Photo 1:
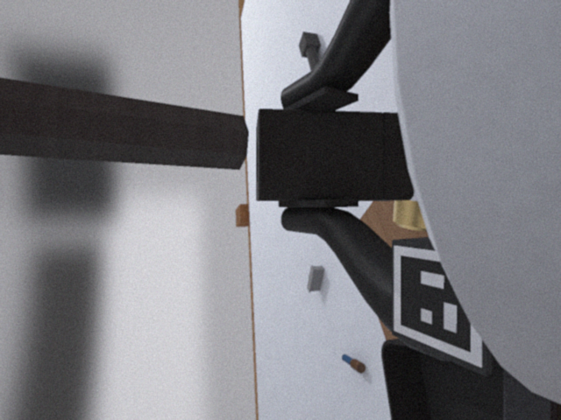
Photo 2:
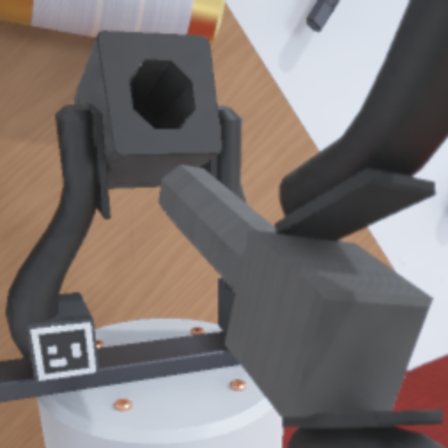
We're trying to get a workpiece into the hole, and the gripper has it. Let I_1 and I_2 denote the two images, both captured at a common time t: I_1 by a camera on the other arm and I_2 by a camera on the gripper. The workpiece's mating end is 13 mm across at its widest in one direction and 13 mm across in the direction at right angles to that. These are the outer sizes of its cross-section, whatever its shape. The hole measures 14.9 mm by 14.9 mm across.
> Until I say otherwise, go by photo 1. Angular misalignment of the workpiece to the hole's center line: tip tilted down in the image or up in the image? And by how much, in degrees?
4° down
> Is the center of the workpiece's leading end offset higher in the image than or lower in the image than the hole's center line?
Higher
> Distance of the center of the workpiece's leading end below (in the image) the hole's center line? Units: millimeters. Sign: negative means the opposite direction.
-5
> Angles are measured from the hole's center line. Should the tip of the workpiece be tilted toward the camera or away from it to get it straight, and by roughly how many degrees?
Toward the camera, 24°
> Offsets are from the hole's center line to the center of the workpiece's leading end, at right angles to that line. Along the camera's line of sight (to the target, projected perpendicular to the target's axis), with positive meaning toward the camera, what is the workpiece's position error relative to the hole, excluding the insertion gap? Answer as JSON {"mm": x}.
{"mm": 23}
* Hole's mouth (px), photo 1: x=257, y=160
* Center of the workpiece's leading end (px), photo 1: x=237, y=143
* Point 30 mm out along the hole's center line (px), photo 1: x=160, y=158
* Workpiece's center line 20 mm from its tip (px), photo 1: x=152, y=133
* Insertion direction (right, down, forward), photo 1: [0.99, 0.00, 0.11]
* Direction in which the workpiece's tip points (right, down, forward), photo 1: [0.86, 0.00, 0.51]
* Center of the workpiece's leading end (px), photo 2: x=186, y=195
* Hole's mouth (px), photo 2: x=163, y=94
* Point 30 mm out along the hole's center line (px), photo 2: x=199, y=47
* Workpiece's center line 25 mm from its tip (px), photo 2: x=224, y=230
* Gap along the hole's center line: 6 mm
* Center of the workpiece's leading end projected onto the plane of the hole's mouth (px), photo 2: x=180, y=199
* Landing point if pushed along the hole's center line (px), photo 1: x=260, y=143
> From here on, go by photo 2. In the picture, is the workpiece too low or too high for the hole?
It's too low in the picture.
